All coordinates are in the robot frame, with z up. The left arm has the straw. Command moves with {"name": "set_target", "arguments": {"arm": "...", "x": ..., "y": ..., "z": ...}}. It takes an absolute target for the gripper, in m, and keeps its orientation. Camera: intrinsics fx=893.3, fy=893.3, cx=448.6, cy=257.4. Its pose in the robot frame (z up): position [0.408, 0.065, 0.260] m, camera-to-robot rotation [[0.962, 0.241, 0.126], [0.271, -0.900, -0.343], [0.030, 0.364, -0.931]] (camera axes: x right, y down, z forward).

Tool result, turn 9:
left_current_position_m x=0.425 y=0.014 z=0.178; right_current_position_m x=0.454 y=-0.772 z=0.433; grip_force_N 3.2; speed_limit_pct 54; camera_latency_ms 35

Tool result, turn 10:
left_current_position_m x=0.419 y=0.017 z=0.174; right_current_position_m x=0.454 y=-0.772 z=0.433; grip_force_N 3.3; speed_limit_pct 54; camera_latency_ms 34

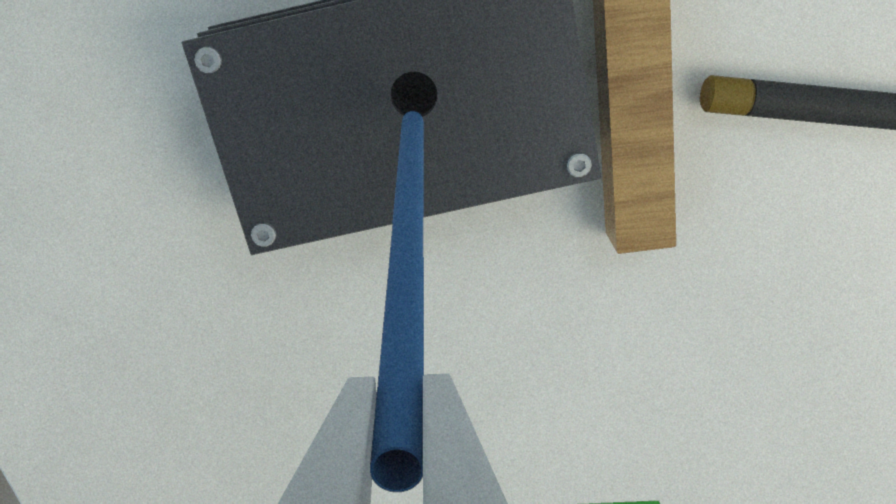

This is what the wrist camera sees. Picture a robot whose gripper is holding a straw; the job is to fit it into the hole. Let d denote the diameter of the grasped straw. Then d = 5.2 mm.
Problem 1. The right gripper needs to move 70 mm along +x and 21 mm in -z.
{"name": "set_target", "arguments": {"arm": "right", "x": 0.524, "y": -0.772, "z": 0.412}}
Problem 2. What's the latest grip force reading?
3.3 N
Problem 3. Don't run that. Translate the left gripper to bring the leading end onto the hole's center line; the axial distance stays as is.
{"name": "set_target", "arguments": {"arm": "left", "x": 0.418, "y": 0.021, "z": 0.174}}
